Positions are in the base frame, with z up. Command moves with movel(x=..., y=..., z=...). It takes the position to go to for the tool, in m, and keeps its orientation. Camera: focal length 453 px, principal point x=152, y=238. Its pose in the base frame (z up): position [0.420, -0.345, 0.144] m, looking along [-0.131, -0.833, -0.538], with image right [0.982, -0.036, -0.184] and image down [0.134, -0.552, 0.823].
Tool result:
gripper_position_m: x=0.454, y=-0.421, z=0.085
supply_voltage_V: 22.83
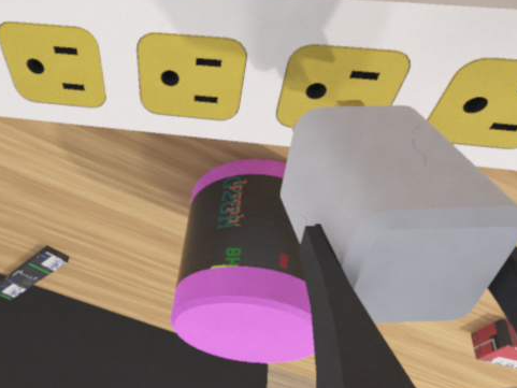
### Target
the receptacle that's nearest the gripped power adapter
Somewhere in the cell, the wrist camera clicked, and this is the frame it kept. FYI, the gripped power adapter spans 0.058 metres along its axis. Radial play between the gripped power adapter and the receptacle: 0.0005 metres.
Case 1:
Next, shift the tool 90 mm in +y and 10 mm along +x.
movel(x=0.464, y=-0.331, z=0.085)
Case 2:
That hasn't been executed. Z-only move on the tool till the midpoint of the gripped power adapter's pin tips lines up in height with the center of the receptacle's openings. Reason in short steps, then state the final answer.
Now at x=0.454, y=-0.421, z=0.085
Move by x=0.000, y=0.000, z=-0.012
x: 0.454 + 0.000 = 0.454
y: -0.421 + 0.000 = -0.421
z: 0.085 - 0.012 = 0.073
Answer: movel(x=0.454, y=-0.421, z=0.073)
